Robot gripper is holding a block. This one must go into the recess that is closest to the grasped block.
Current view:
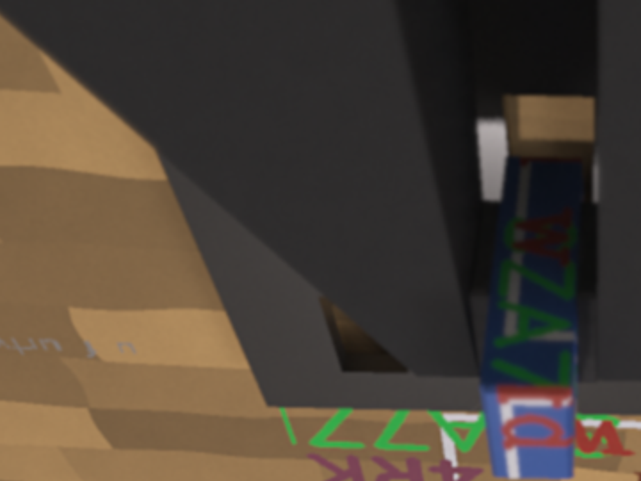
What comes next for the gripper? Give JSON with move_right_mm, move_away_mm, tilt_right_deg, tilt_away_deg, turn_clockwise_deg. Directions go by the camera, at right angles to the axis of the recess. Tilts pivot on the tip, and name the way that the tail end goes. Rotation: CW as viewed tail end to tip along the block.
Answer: {"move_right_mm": 0.0, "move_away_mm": 0.0, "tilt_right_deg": 0, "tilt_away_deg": 0, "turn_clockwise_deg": 0}

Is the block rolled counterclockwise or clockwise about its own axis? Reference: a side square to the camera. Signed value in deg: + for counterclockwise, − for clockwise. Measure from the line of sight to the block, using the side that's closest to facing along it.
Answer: +5

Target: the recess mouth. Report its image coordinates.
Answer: (550, 157)

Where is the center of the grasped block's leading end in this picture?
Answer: (546, 206)

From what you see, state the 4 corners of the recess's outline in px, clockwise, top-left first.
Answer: (502, 95), (594, 97), (593, 211), (511, 209)

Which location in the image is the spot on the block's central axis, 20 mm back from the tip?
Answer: (536, 343)

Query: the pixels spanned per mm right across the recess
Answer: 8.3

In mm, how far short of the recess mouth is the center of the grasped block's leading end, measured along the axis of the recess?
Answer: 8.4 mm

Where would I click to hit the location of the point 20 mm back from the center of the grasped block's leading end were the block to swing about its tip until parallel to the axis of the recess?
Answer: (536, 343)

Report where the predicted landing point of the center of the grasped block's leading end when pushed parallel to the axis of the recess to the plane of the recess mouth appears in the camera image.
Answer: (550, 157)

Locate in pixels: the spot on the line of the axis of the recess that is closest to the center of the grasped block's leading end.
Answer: (546, 206)

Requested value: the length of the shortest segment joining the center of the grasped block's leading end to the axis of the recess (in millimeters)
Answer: 0.0
